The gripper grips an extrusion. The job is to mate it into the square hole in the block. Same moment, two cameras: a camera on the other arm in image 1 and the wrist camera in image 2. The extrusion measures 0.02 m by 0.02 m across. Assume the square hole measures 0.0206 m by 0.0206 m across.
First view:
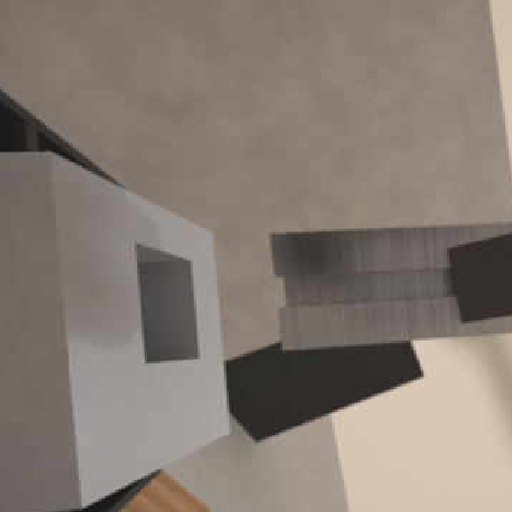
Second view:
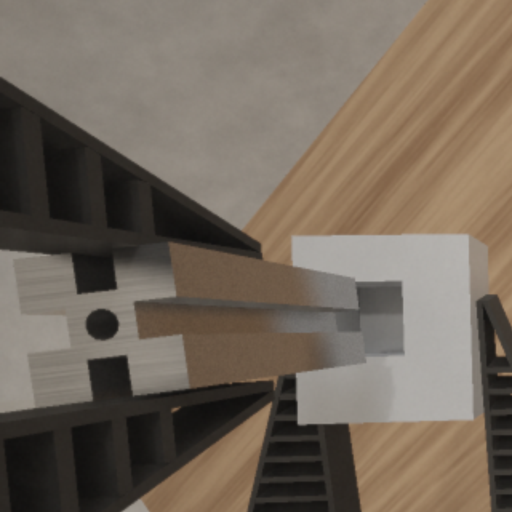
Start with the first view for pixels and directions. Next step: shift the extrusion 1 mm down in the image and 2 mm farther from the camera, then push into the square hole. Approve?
Not yet. Turn the extrusion 6° clockwise, as seen from its rear end. Then make that move, and guide it straight in.
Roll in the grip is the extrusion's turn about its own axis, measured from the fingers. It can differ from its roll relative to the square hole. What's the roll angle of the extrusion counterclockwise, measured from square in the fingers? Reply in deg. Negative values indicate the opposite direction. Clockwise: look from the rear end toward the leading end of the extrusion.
3
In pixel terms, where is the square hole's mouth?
[170, 306]
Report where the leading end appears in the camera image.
[290, 291]
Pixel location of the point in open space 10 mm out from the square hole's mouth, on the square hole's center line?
[226, 303]
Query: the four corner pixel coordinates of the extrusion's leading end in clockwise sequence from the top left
[269, 233], [297, 243], [306, 338], [282, 350]
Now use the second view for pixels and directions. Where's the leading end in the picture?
[316, 325]
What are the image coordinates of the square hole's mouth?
[365, 319]
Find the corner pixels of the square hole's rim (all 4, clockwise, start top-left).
[325, 282], [402, 280], [404, 356], [327, 357]
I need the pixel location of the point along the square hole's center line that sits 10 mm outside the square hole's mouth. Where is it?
[347, 318]
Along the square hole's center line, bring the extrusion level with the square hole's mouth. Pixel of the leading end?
[360, 325]
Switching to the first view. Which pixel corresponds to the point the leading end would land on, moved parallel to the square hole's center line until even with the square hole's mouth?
[165, 300]
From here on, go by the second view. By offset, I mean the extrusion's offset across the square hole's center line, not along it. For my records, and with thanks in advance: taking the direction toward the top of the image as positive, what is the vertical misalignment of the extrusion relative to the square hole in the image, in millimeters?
-2 mm
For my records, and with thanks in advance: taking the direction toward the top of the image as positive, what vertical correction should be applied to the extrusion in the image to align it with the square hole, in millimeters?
+2 mm
